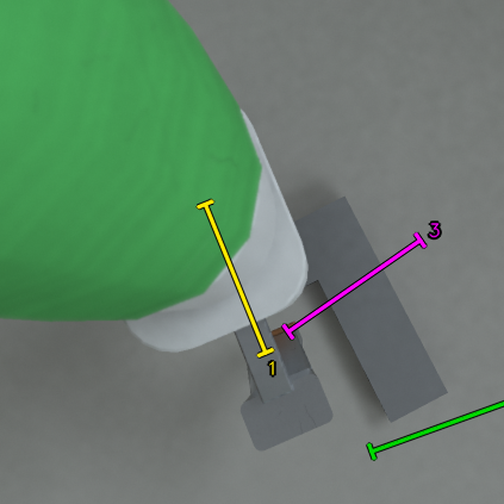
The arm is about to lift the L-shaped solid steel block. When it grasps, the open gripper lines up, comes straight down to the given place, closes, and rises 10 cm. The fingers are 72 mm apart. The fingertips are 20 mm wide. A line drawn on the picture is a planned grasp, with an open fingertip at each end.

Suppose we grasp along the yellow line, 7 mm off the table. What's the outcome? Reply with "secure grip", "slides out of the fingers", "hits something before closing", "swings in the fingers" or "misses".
secure grip
